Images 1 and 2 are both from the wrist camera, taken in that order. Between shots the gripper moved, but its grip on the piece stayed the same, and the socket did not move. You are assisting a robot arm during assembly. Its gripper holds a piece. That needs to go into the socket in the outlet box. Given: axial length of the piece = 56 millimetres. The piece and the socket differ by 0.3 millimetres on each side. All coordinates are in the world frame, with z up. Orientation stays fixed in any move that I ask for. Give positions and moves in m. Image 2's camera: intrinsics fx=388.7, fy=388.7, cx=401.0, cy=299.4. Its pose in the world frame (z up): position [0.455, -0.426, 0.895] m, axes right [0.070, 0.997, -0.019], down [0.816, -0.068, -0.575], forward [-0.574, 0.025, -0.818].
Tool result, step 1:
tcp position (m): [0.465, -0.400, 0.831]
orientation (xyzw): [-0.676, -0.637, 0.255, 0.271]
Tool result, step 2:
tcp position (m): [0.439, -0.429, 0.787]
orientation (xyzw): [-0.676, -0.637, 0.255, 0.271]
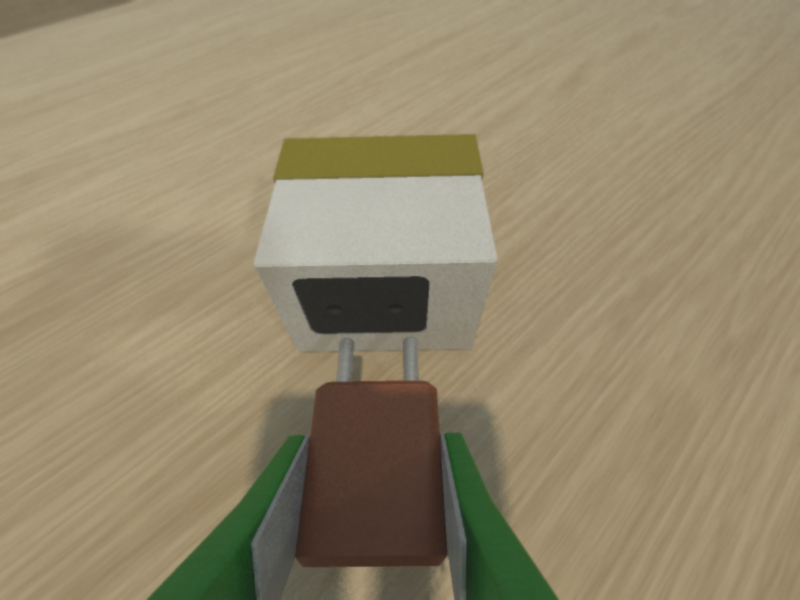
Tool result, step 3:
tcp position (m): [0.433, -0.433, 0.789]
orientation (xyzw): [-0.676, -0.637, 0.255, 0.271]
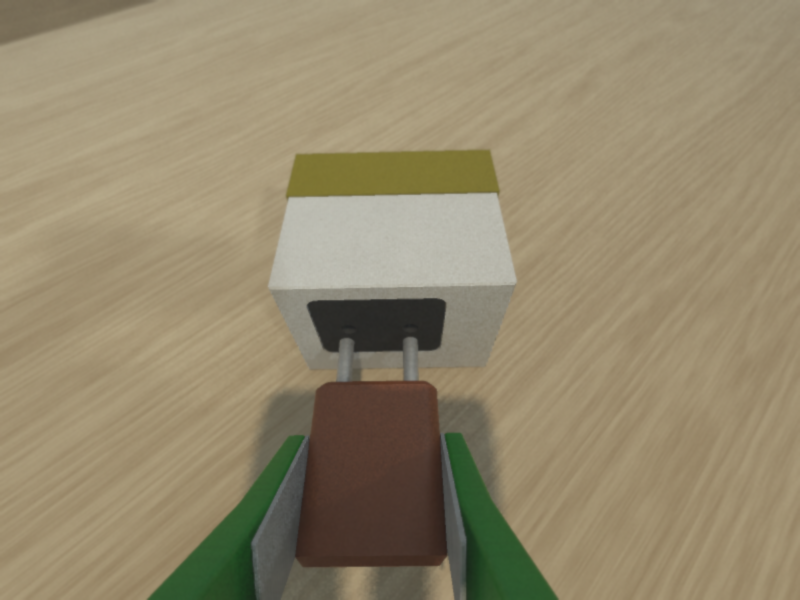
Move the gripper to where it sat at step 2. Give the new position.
[0.439, -0.429, 0.787]
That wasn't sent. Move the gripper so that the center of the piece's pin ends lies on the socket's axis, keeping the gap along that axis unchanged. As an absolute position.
[0.433, -0.433, 0.789]
